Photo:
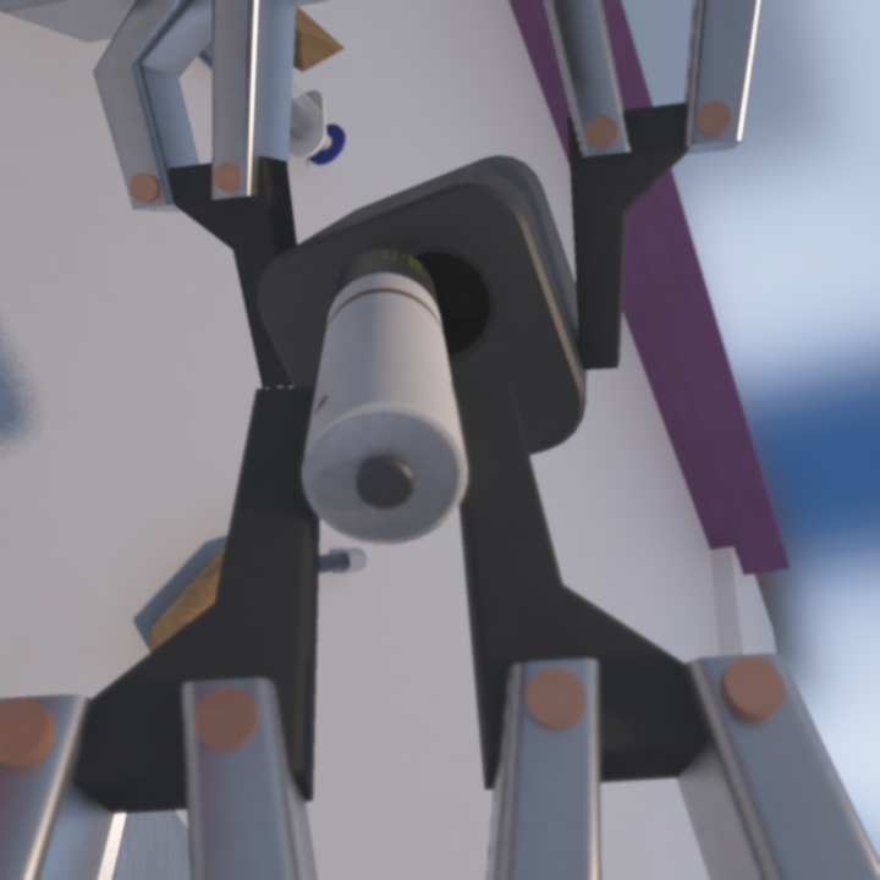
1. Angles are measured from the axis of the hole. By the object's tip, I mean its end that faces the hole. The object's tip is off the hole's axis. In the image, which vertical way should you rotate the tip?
Down
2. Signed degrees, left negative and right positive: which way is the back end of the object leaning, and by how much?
+13°
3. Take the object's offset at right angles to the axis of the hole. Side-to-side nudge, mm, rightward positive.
6.1 mm
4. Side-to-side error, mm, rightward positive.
-6.1 mm
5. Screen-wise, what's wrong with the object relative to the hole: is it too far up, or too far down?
It's too far up on the screen.
